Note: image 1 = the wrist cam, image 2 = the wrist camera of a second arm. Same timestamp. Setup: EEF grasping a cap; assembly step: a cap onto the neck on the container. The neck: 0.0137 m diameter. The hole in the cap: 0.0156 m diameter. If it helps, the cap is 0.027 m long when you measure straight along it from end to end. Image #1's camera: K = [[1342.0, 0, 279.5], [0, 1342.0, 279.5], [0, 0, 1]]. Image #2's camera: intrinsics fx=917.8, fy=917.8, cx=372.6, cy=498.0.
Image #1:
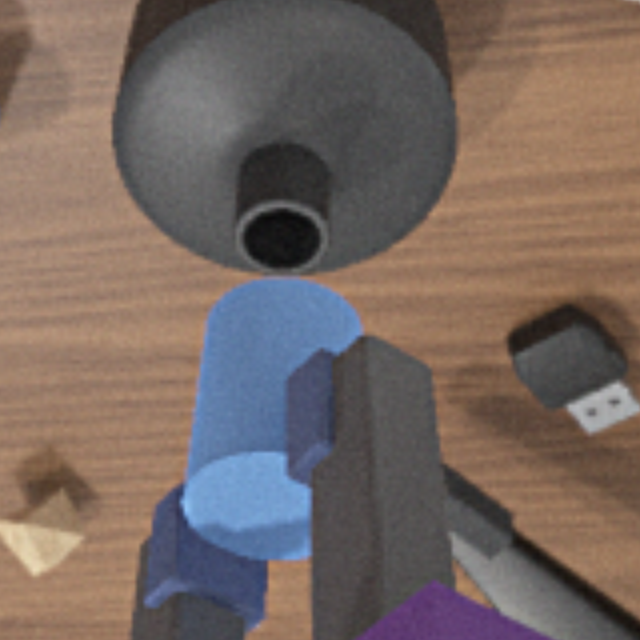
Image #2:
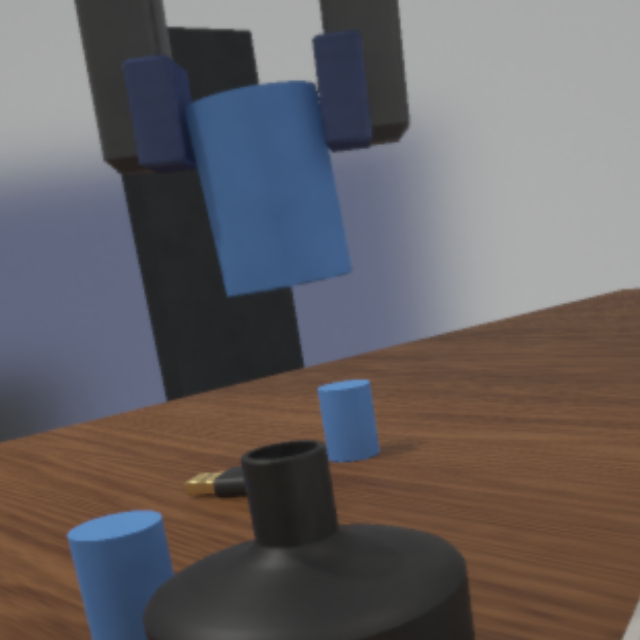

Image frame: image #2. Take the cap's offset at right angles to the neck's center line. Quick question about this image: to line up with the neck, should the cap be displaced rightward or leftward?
It should be displaced leftward.

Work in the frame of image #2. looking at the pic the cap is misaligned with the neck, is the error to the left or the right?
to the right

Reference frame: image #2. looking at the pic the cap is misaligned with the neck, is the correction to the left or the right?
to the left

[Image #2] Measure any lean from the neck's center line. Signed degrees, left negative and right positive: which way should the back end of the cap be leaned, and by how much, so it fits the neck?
+3°

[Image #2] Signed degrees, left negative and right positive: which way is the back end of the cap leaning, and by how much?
-3°

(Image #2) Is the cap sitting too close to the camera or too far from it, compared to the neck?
Too far

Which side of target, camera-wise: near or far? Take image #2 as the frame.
Far.
